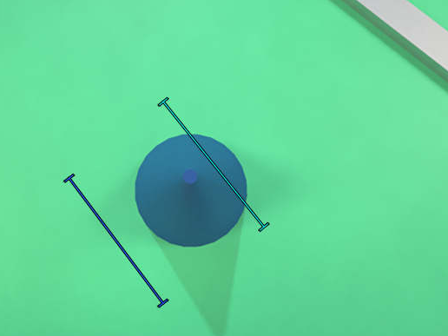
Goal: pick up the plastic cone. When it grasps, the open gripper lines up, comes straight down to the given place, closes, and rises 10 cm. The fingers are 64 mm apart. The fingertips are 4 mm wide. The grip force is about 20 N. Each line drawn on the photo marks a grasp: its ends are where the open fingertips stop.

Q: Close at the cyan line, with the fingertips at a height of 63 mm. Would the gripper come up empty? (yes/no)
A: yes
